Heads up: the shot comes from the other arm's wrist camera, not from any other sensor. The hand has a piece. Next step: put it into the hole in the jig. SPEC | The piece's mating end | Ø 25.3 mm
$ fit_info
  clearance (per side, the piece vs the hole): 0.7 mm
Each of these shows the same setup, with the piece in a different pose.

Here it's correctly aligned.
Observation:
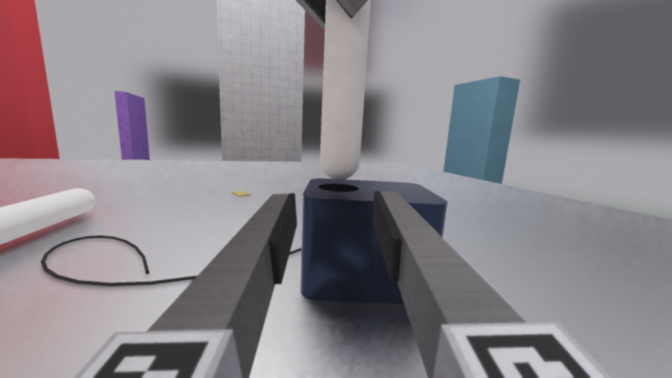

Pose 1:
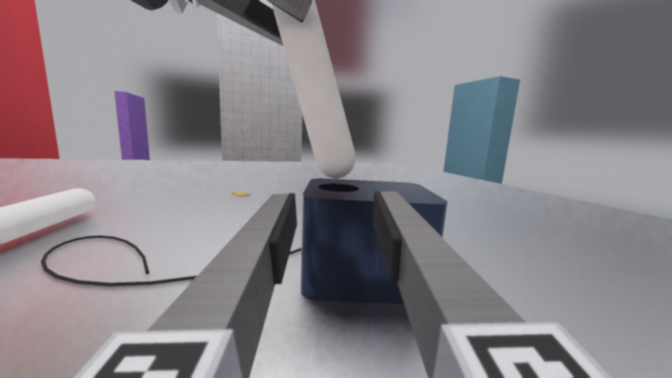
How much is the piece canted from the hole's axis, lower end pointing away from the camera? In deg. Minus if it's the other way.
-5
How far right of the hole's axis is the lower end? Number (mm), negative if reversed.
1

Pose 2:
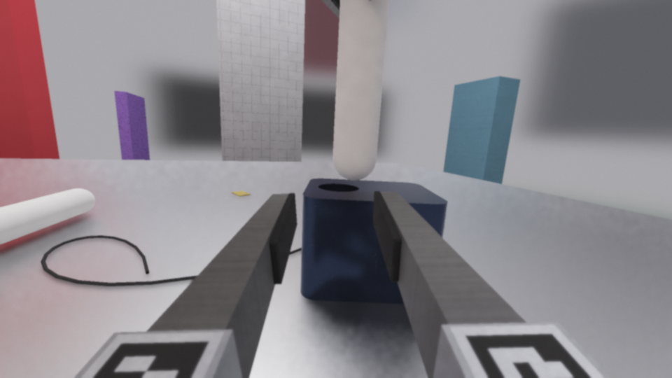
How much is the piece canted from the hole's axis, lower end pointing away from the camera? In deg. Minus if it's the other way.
0
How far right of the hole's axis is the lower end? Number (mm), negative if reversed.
9

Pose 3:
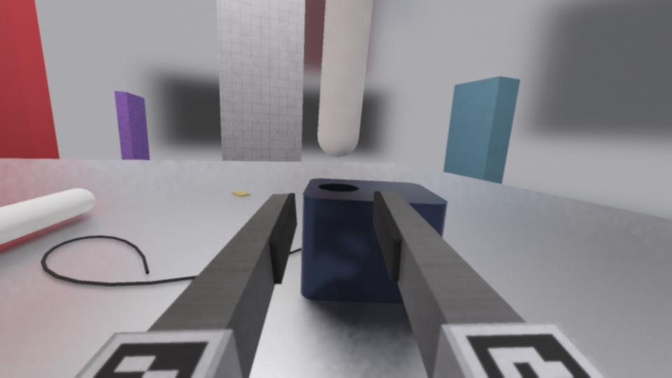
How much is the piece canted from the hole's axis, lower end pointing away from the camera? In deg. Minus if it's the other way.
5
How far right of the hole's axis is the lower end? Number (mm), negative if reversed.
-2

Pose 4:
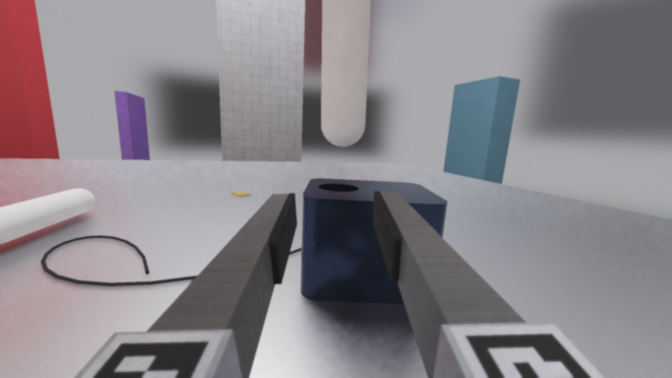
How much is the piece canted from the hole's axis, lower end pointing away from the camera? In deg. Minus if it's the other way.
0
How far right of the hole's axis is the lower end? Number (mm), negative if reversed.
1

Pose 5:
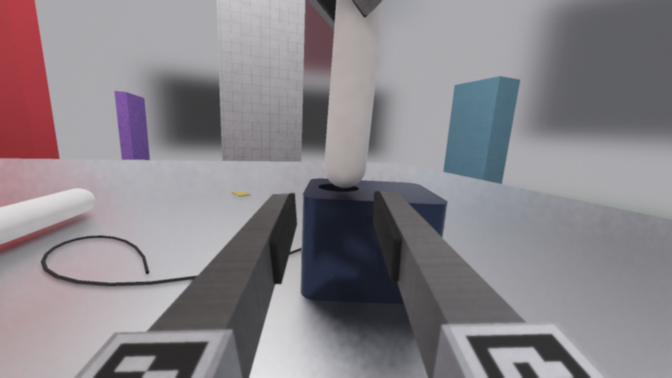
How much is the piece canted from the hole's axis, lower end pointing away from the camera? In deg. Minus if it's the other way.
1
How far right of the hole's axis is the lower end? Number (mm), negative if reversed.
3

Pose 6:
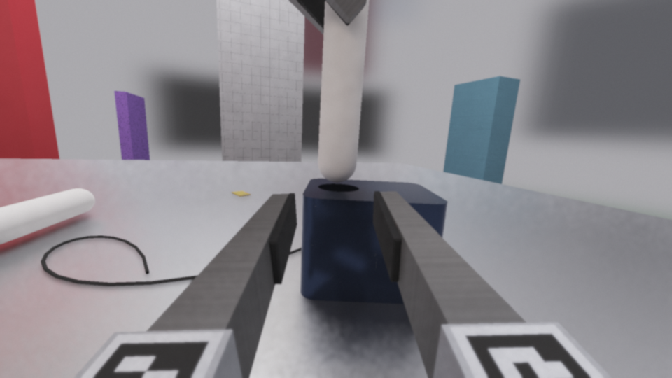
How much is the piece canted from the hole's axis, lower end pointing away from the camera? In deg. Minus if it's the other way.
1
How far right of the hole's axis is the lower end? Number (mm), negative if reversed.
-2

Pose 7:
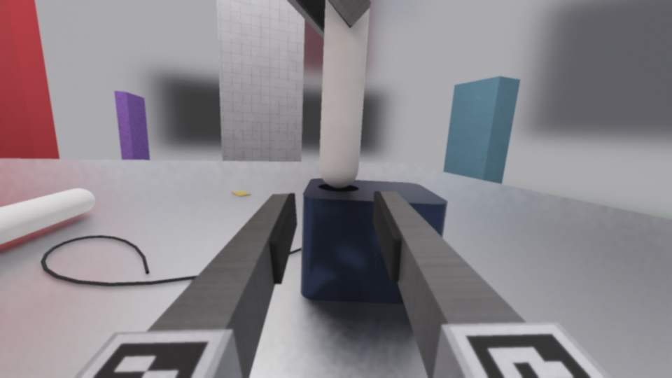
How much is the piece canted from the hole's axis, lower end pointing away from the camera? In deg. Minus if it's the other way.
0
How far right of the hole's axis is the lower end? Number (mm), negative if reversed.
0
